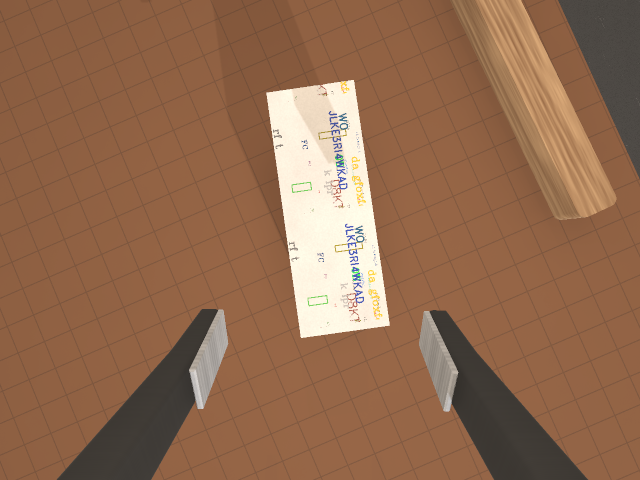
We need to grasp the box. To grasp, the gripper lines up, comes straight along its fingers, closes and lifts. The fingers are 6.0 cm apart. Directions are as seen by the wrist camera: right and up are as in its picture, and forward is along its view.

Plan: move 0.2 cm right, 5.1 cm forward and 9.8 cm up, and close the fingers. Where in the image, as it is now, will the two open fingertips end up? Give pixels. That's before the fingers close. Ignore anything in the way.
(262, 86) and (392, 86)

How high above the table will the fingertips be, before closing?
8.3 cm

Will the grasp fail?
No.

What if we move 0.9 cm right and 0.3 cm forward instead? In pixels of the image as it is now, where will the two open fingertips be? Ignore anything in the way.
(256, 323) and (445, 324)

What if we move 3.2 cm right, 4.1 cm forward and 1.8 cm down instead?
(326, 343) and (465, 344)

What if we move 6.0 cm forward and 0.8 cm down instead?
(260, 310) and (383, 310)

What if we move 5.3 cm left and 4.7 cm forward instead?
(138, 299) and (271, 299)

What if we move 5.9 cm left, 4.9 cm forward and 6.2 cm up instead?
(128, 162) and (259, 162)

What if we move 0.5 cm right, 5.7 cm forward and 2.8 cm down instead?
(269, 354) and (394, 355)

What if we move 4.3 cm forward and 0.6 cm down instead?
(254, 314) and (390, 315)
